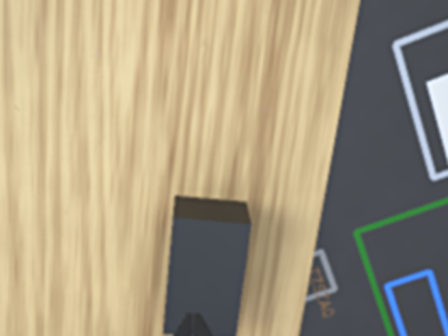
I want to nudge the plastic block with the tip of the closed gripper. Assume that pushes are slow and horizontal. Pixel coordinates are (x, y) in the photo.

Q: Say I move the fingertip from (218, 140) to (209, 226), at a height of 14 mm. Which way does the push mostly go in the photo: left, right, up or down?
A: down

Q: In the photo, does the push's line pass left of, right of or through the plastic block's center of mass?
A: Through it

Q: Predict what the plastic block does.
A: It slides along with almost no turn.
